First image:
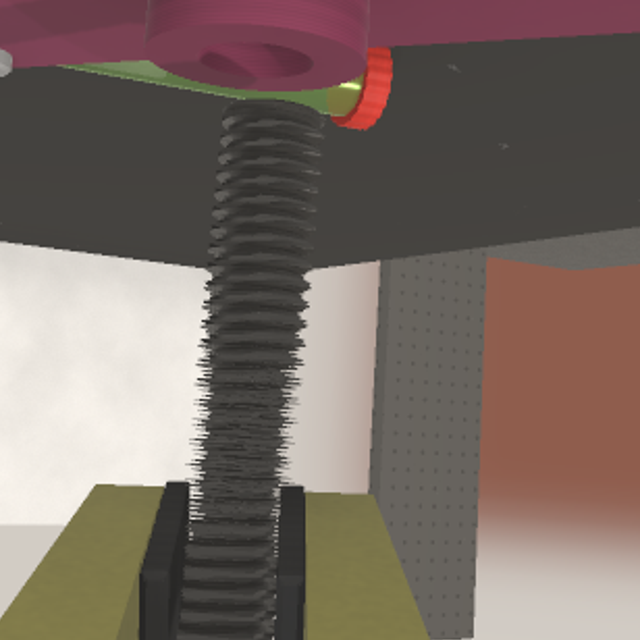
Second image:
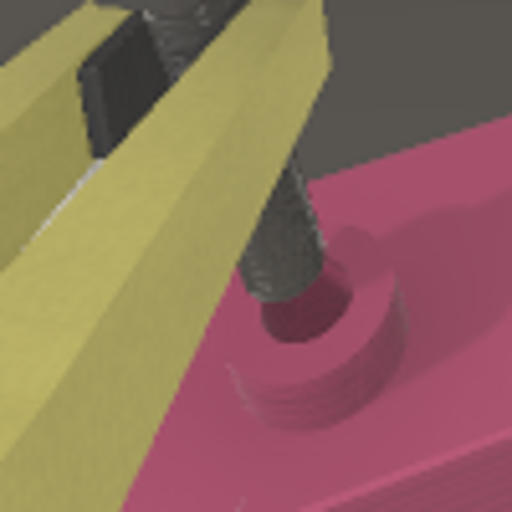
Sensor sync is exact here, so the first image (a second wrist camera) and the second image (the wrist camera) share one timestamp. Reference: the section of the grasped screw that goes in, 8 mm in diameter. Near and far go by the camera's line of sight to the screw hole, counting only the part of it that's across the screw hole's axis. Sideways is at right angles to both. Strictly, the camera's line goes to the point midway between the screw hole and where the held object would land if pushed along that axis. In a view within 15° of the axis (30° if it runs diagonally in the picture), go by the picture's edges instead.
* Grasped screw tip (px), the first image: (274,113)
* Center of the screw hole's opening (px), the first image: (255,60)
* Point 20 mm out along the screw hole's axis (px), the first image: (236,328)
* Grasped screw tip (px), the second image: (285,266)
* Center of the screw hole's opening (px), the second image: (307,299)
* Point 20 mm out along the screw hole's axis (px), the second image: (258,160)
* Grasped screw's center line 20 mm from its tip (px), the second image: (238,129)
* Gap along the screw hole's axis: 3.7 mm
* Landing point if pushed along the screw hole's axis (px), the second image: (293,290)
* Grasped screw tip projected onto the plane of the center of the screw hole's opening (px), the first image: (277,66)
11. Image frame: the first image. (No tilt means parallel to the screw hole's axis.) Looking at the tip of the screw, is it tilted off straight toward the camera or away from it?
Away
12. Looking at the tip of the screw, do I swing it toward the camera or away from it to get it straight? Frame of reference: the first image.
Toward
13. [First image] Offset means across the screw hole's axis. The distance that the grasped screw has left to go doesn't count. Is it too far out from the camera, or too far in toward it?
Too far out from the camera, 1.0 mm.
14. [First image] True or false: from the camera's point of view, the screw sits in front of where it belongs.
False
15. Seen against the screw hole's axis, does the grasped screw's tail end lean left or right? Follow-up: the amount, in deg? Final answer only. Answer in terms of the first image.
2° left
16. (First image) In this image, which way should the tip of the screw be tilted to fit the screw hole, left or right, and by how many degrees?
Left, 2 degrees
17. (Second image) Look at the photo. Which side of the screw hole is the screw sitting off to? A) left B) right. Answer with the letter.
A
